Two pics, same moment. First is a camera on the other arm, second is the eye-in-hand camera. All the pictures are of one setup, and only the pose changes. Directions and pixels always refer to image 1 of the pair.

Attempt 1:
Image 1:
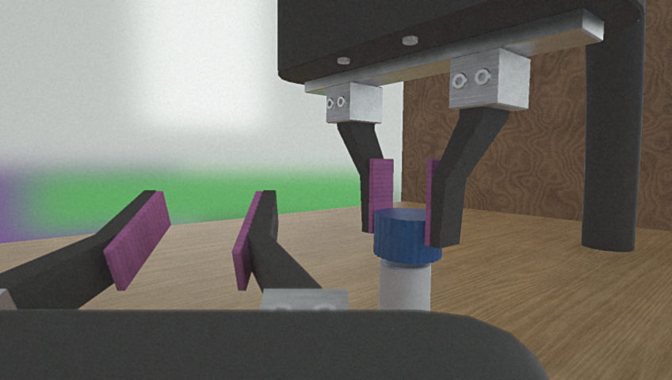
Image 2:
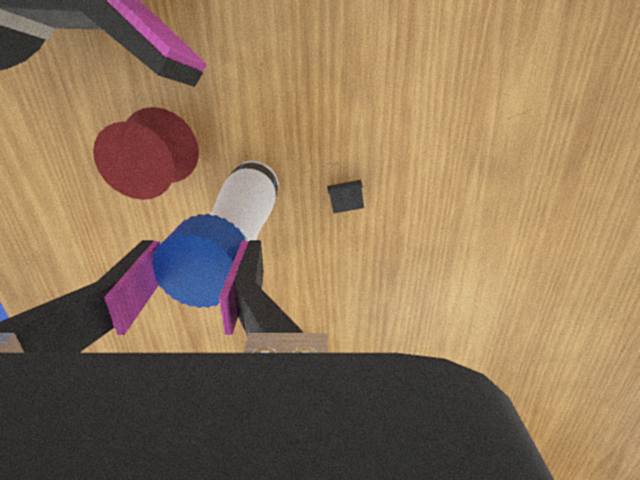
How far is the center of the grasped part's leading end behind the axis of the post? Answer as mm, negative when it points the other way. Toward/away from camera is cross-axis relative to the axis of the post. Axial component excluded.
-3.5
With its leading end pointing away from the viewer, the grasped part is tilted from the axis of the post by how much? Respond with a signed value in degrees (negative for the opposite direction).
2
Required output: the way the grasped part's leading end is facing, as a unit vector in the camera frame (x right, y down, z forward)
[-0.03, 0.99, 0.13]

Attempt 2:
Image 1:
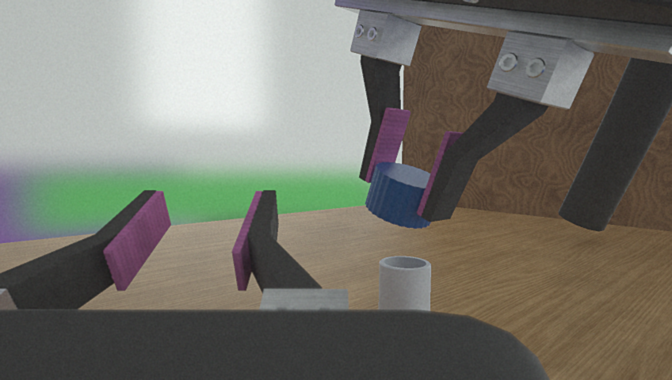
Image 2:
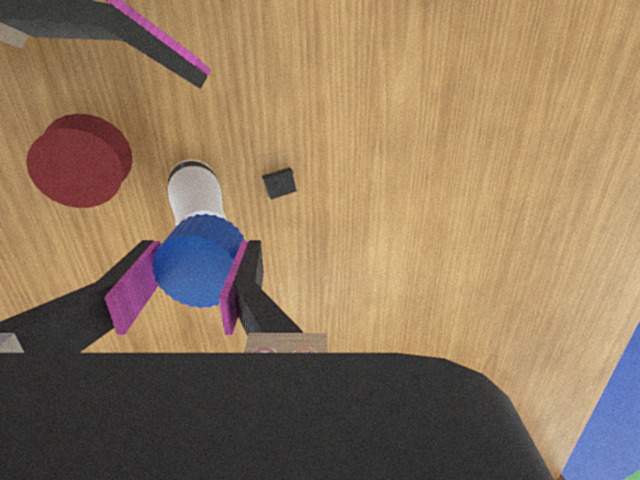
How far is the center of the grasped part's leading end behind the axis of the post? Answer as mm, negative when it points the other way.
-2.8
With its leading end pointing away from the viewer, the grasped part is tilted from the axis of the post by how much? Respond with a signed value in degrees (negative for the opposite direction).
14
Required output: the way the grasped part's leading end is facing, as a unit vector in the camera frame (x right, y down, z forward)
[-0.23, 0.91, 0.35]

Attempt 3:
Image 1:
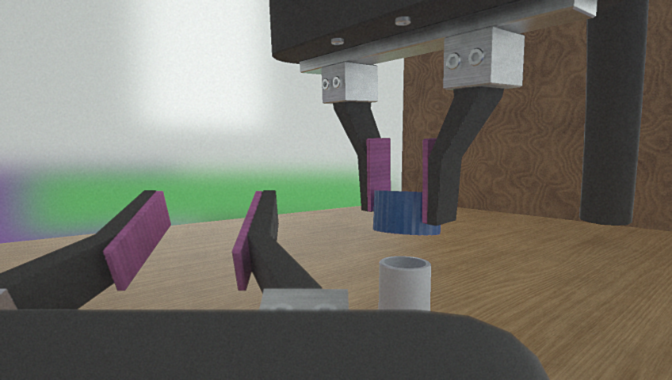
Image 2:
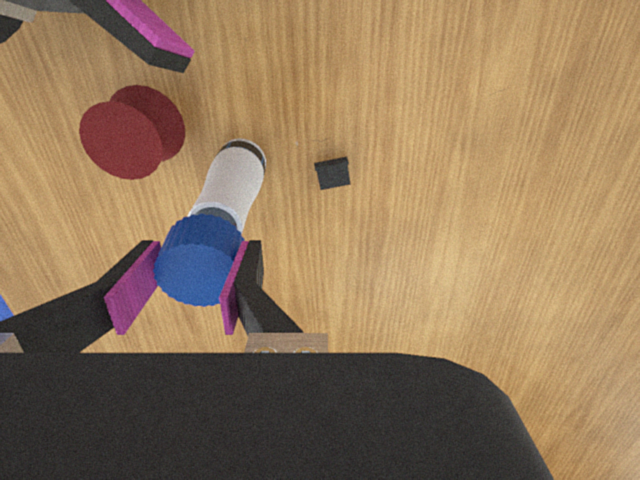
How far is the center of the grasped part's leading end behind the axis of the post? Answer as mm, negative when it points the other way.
0.2
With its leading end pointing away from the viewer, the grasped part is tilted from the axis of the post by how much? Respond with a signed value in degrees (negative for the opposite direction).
-6
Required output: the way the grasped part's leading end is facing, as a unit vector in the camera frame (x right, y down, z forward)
[-0.05, 1.00, -0.01]

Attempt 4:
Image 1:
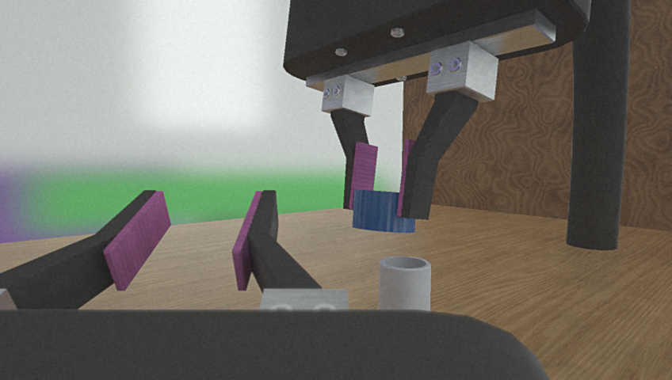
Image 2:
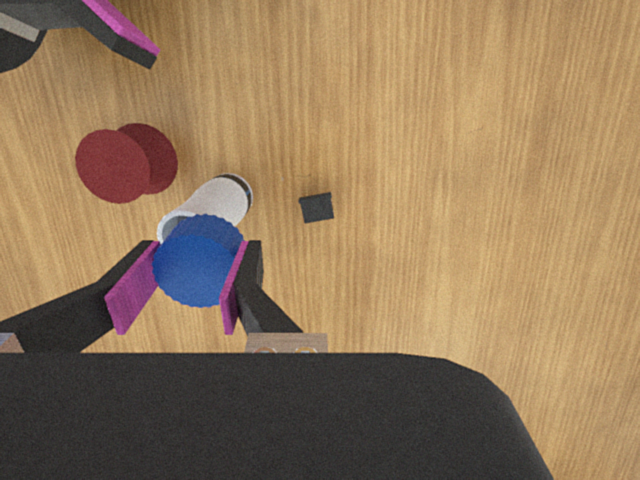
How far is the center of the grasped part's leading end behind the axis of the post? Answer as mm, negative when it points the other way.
9.4
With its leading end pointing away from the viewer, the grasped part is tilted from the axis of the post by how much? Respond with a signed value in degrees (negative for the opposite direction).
-7
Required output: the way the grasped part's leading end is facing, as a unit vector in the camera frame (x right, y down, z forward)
[-0.07, 1.00, -0.03]

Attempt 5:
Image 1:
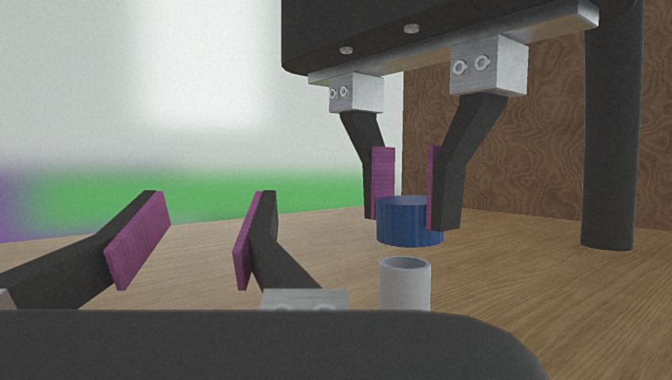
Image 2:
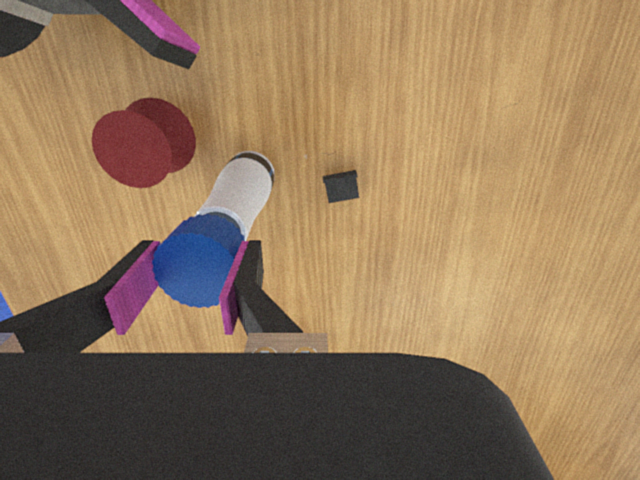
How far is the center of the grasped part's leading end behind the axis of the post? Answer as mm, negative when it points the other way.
1.0
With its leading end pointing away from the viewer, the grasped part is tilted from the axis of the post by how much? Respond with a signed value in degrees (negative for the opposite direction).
3
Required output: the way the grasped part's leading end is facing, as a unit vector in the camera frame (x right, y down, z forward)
[0.03, 0.99, 0.12]
